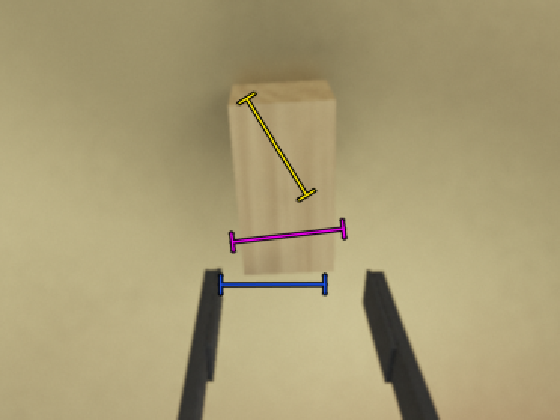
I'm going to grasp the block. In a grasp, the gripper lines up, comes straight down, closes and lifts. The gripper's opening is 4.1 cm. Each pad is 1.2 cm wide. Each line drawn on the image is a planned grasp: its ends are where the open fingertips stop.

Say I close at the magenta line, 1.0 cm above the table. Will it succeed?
Yes.
